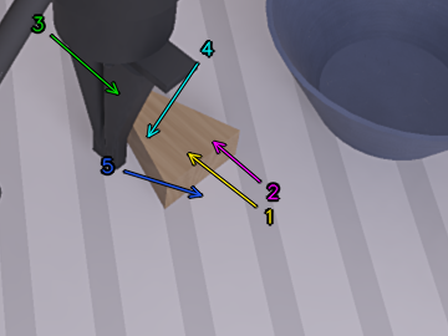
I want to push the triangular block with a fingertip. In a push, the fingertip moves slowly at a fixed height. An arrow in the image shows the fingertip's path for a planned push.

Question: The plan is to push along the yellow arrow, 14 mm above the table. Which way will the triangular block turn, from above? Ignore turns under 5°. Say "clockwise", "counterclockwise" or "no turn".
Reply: no turn
